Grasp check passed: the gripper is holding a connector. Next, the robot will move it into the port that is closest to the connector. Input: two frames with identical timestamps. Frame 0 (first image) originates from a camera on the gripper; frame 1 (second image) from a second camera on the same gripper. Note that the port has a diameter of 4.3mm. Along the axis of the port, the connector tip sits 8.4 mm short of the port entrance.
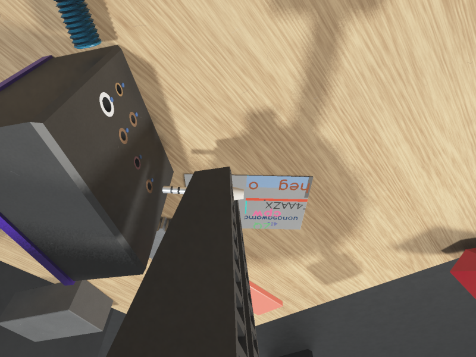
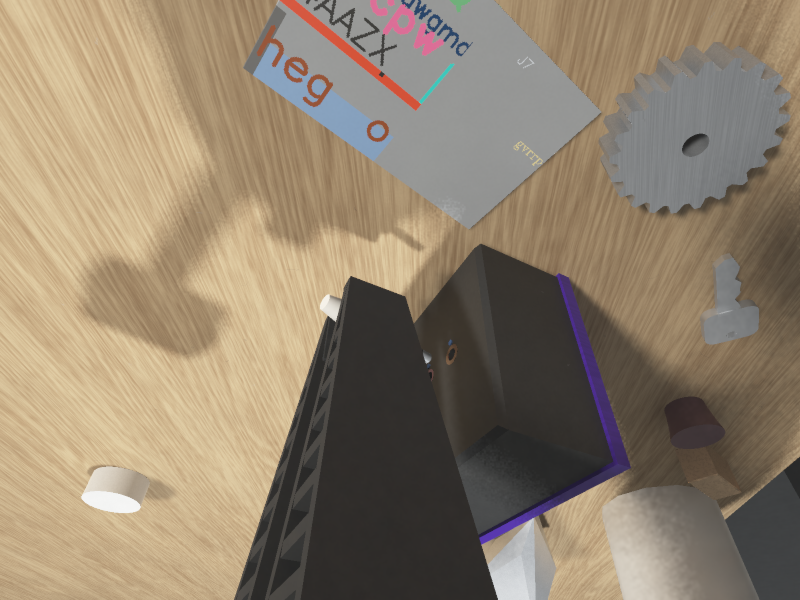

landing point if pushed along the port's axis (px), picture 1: (146, 191)
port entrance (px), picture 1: (149, 186)
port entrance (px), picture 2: (451, 354)
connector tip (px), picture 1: (162, 189)
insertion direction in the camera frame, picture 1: [-0.98, 0.13, 0.12]
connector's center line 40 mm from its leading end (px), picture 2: (325, 302)
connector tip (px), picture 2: (429, 359)

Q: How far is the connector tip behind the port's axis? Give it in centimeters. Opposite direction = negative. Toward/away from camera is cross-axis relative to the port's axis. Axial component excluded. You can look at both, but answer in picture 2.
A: -0.27

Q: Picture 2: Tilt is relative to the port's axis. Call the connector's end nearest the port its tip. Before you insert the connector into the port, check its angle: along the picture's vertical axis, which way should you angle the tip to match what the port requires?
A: Up

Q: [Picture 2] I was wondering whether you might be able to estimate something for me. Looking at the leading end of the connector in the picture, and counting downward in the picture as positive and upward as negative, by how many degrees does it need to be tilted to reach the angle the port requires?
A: -9°
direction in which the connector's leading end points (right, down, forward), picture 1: [-1.00, -0.06, -0.02]

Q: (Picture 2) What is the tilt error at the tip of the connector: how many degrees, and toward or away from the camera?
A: 11° away from the camera

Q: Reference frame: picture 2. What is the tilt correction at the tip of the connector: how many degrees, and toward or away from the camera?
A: 11° toward the camera
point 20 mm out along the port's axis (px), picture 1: (186, 181)
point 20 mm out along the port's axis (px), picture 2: (397, 335)

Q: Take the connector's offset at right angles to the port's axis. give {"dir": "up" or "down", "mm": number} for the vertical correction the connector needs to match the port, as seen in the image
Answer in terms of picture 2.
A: {"dir": "up", "mm": 3.8}

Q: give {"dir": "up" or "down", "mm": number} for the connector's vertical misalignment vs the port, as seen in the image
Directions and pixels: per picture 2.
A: {"dir": "down", "mm": 3.8}
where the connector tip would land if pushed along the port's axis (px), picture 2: (451, 366)
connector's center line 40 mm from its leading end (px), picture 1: (243, 194)
